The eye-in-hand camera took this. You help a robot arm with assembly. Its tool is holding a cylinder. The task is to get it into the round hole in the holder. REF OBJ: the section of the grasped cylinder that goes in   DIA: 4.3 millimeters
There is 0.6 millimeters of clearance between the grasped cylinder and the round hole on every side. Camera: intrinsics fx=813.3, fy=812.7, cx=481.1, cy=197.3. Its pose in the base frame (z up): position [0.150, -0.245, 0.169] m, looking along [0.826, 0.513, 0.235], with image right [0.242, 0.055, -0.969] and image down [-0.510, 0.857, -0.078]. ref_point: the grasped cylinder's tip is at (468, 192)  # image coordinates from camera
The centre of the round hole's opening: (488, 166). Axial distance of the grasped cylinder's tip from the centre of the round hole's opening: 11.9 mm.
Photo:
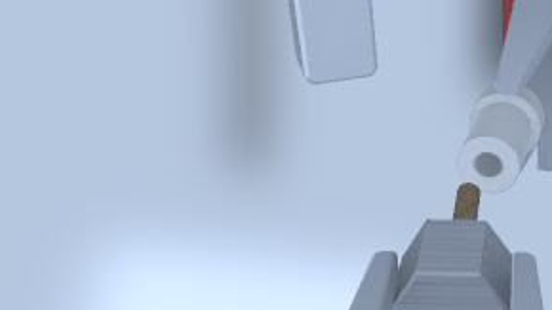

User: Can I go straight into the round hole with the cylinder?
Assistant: Not yet. Tilt the cylinder's back end 9 deg left and 2 deg towards the camera, pivoting on its tip. Shift the cylinder 1 mm right. Then slide it straight in.
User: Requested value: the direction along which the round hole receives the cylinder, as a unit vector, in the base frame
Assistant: [1.00, 0.00, 0.04]
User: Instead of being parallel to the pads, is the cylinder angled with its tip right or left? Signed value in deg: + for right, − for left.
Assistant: 2
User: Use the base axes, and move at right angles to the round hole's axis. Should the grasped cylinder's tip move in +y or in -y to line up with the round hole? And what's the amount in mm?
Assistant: +y, 1 mm
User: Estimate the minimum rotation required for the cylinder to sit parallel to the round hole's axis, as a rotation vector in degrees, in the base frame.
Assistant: [0, 7, 5]
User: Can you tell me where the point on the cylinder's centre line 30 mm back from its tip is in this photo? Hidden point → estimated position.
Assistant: (451, 305)
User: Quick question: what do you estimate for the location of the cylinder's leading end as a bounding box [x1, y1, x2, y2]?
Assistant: [457, 182, 480, 201]
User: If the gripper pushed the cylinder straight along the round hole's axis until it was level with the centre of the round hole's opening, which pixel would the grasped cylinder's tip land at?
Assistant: (482, 161)
